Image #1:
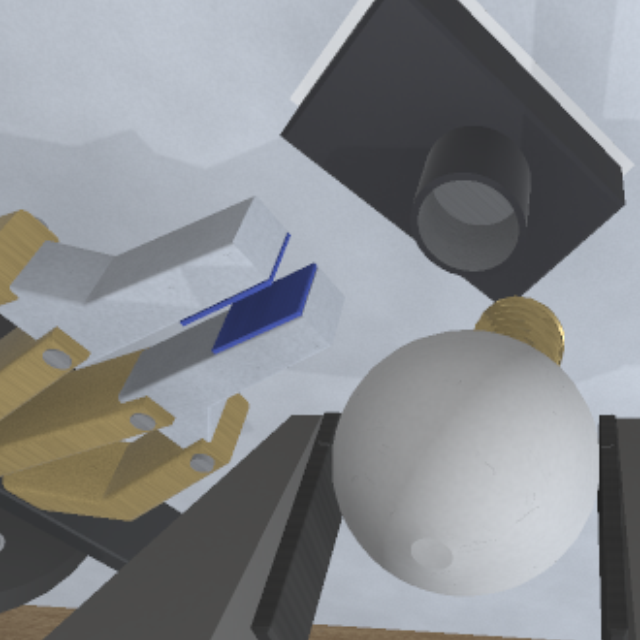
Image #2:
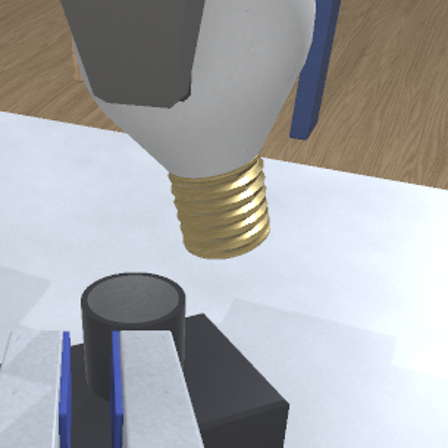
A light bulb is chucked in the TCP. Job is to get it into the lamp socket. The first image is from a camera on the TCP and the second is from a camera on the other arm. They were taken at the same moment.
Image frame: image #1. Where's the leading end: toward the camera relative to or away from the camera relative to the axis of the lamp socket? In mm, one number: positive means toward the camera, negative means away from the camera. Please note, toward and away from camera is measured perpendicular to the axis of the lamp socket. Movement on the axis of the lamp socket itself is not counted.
-13.6

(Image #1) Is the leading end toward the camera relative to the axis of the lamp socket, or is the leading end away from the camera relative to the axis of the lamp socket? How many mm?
away, 13.6 mm

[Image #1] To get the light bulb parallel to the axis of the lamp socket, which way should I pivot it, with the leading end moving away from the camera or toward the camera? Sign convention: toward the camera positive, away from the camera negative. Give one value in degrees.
+8

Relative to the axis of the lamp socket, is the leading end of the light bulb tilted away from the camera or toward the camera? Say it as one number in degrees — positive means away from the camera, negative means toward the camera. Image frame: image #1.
+8

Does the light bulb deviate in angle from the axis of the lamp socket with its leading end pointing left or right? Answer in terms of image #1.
right

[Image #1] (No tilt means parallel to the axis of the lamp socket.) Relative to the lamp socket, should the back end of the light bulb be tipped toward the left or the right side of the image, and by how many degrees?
Toward the right side, 10 degrees

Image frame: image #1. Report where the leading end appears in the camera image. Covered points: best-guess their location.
[521, 336]

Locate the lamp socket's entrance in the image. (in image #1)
[468, 227]

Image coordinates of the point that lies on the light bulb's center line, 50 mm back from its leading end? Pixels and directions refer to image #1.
[448, 514]

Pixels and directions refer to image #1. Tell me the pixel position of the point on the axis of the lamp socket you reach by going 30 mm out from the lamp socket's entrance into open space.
[448, 329]

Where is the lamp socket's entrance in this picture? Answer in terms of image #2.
[133, 298]

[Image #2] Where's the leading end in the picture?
[226, 236]

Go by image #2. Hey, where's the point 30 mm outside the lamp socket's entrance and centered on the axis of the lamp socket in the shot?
[130, 149]

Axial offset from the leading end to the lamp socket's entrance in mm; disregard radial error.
11.5 mm

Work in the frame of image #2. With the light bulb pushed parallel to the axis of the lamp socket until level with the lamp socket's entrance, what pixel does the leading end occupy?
[223, 288]

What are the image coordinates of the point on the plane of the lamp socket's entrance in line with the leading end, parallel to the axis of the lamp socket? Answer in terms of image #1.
[524, 299]
